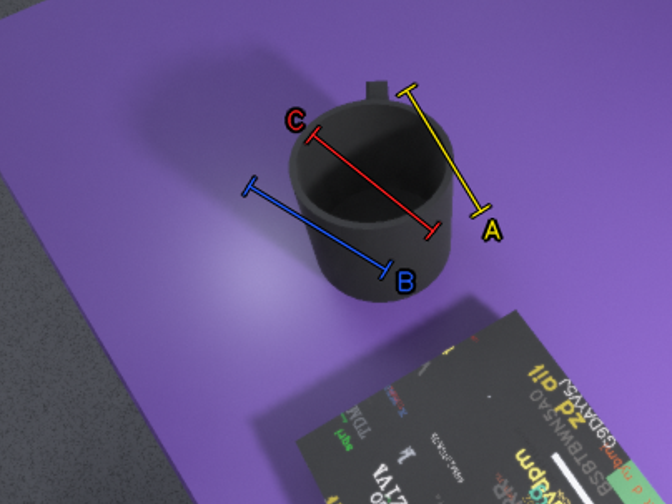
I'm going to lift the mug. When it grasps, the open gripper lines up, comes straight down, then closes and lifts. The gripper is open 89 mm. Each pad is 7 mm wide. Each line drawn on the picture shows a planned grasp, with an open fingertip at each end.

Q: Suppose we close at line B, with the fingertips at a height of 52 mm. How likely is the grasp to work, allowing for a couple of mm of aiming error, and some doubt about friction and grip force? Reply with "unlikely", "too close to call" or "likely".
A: unlikely
